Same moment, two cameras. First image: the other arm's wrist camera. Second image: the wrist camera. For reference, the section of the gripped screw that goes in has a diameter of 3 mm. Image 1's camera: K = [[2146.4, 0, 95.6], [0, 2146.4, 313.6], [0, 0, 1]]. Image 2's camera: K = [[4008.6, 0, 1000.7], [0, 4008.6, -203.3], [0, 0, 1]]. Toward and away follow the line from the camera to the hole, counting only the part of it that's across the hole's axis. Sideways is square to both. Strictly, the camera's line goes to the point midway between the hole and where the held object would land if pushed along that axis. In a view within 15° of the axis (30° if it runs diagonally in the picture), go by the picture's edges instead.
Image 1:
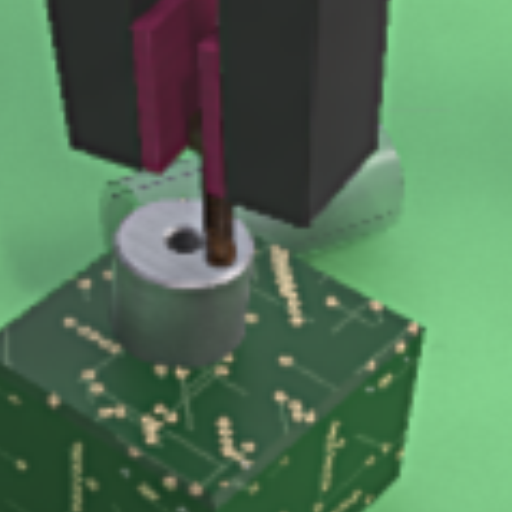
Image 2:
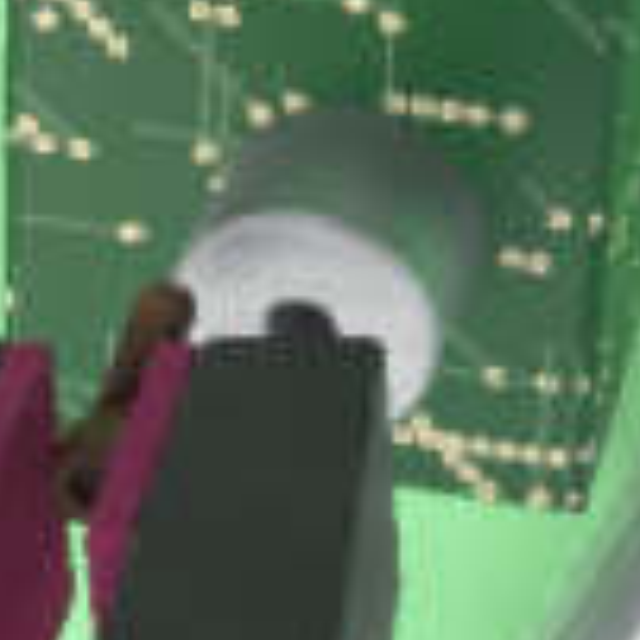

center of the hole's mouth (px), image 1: [184, 239]
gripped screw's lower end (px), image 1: [220, 259]
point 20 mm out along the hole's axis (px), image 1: [196, 67]
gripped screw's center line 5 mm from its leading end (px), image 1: [218, 218]
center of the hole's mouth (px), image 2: [300, 334]
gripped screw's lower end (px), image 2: [168, 305]
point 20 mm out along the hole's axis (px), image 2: [188, 588]
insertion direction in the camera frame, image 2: [0.09, -0.44, 0.89]
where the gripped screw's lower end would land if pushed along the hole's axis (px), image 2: [180, 280]
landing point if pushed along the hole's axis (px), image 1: [218, 277]
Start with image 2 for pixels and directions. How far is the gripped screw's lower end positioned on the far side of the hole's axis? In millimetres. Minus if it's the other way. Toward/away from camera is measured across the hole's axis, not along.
0
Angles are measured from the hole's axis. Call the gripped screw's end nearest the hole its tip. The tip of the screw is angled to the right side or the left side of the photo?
It is angled to the left side.
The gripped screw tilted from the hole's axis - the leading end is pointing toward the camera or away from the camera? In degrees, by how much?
away, 5 deg
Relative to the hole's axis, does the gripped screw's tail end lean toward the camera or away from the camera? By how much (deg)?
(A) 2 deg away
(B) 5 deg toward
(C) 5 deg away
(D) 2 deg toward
B
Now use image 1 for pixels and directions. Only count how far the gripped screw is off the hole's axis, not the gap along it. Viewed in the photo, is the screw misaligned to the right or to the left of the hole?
Right
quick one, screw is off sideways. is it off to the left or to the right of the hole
to the right
